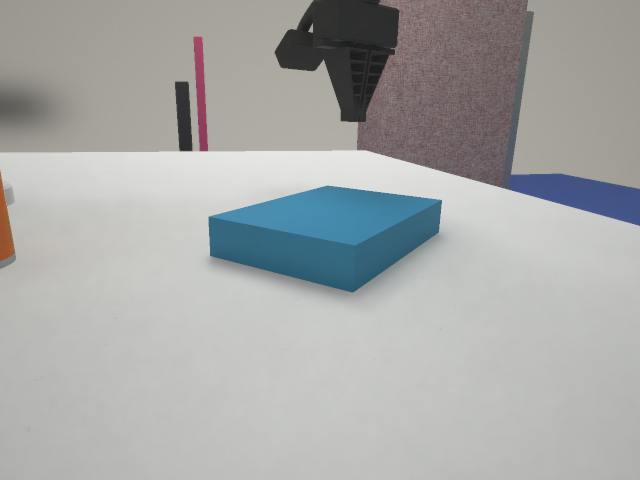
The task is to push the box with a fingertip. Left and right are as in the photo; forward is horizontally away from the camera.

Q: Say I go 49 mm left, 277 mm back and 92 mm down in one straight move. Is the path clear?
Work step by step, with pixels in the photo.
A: Path of the gripper's tip: (353, 121) to (295, 301)
Height above the table: 89 mm to -3 mm
After 193 mm, a finger hits the box at (316, 208).
Answer: No.
